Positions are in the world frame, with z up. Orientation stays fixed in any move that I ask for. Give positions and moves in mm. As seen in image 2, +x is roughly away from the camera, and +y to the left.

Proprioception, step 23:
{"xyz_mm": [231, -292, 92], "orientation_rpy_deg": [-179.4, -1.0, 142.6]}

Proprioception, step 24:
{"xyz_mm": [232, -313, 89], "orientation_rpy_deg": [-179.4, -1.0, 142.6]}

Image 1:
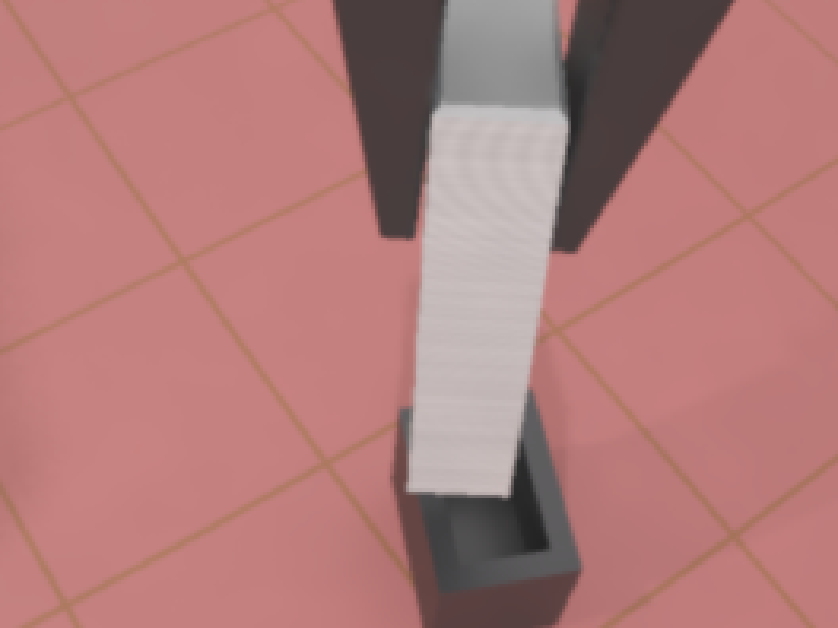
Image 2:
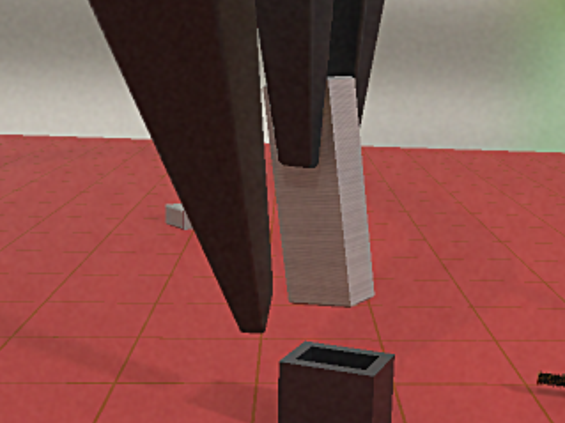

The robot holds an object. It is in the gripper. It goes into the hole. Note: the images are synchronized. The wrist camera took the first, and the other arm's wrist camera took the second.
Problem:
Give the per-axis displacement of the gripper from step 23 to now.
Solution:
[1, -21, -3]

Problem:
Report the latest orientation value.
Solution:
[-179.4, -1.0, 142.6]

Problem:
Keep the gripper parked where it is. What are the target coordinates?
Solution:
[232, -313, 89]
